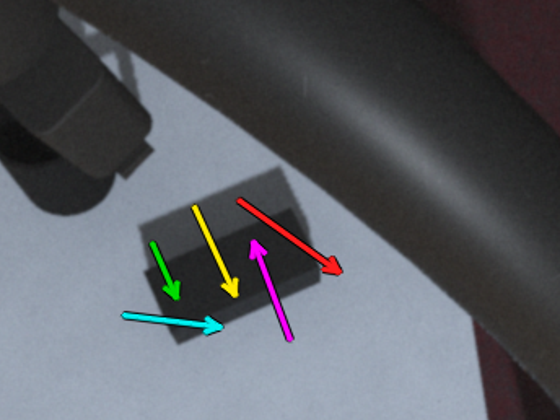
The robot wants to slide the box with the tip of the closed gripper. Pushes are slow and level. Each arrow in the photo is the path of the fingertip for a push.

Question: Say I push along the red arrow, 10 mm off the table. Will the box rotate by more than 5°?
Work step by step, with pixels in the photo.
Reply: The push goes from [239, 200] to [338, 271].
In the photo, it goes mostly right.
The center of mass is at [234, 276]. Projected to the push's height, it's at [235, 280].
The push's line passes above the center of mass.
Pushing right, above the center of mass, turns it clockwise.
Answer: Yes
